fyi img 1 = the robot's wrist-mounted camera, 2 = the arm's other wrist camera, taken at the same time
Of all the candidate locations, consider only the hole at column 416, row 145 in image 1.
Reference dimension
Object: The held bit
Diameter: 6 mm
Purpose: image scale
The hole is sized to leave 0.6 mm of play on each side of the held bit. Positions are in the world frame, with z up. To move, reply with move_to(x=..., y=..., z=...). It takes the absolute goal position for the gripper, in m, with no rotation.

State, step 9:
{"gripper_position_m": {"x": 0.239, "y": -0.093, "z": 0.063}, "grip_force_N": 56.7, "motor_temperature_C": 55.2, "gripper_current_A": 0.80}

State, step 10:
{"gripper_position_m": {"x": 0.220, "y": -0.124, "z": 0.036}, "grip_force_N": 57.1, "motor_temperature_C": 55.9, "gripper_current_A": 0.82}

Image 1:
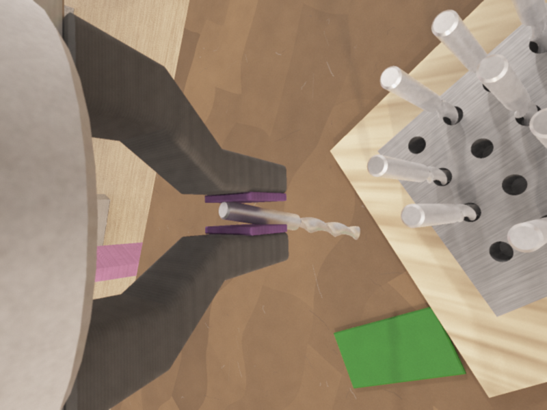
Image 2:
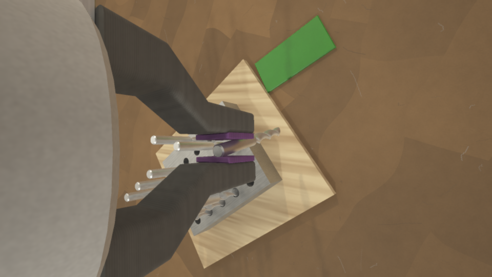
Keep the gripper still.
move_to(x=0.220, y=-0.124, z=0.036)
